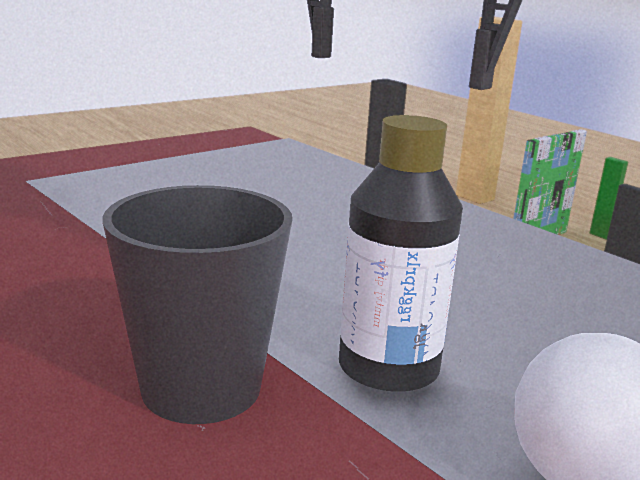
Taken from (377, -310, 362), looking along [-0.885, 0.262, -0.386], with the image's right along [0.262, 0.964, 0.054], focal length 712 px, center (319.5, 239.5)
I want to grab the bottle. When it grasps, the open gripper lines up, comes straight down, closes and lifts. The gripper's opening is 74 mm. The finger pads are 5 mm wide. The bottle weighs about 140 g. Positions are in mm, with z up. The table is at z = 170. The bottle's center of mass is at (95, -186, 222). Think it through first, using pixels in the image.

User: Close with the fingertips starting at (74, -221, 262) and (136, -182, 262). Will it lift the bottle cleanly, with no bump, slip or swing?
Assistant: Open fingertips: (319, 176) and (454, 222)
Their height above the table: 92 mm
Way in: clear.
The fingers overlap it by 6 mm from their tips.
They meet a corner or a slope.
That's too steep for friction to hold.
Answer: No
